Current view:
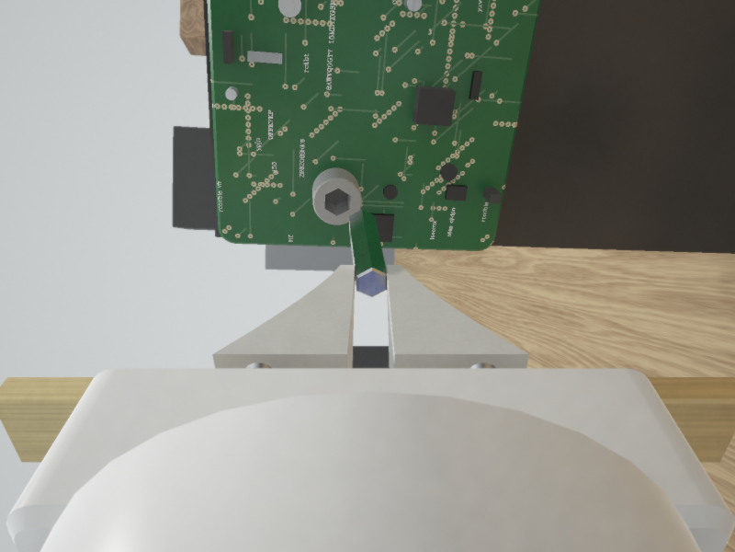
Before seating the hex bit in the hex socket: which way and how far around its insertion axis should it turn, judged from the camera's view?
clockwise 5°

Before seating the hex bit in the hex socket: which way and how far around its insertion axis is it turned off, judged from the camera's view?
counterclockwise 5°

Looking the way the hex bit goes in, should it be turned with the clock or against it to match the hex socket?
With it

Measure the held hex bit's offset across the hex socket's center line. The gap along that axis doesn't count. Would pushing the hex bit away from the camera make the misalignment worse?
Yes

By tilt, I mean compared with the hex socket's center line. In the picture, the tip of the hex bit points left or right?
right

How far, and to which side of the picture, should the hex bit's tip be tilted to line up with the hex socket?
2° to the left

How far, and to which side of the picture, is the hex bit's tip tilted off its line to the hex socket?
2° to the right

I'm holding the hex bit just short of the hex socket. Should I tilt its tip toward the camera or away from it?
Away from the camera.

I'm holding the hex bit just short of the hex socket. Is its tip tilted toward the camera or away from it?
Toward the camera.

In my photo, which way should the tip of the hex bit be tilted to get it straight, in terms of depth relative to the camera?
Away from the camera

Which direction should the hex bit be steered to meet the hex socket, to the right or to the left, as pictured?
It should be steered to the left.

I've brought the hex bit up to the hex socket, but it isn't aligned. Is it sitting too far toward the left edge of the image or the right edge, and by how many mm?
The right edge, 5.7 mm
